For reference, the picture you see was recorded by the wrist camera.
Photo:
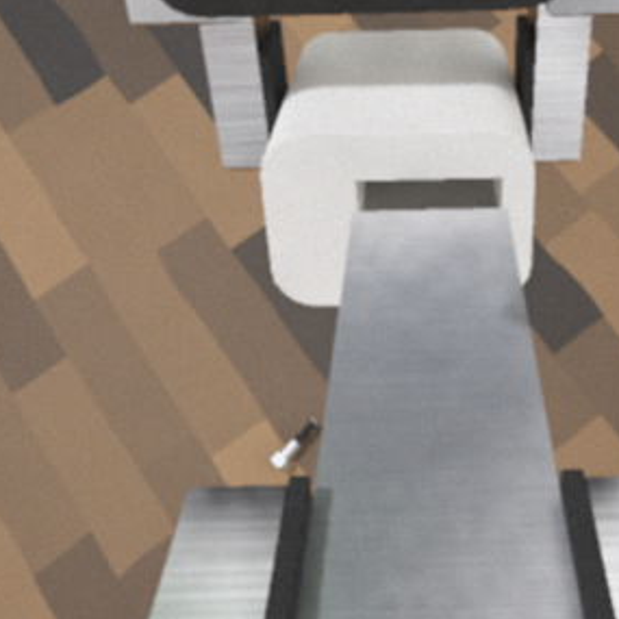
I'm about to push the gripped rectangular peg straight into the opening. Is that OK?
Yes. It's lined up and straight, so guide it straight in.
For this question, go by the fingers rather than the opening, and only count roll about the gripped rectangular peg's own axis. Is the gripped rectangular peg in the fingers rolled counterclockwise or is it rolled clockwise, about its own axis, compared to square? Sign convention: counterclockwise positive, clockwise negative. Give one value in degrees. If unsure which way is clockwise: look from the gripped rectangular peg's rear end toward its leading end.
0.0
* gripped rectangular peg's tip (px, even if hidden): (430, 234)
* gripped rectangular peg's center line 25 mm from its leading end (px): (432, 313)
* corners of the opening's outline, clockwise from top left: (355, 180), (503, 177), (502, 231), (358, 235)
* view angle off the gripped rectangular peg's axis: 28.6°
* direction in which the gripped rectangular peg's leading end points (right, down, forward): [-0.02, -0.48, 0.88]
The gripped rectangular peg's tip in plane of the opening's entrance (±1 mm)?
no
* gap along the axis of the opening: 0.011 m
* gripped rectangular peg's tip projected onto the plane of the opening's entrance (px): (429, 206)
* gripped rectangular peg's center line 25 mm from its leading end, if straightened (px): (432, 313)
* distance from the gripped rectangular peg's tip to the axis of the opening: 0.000 m
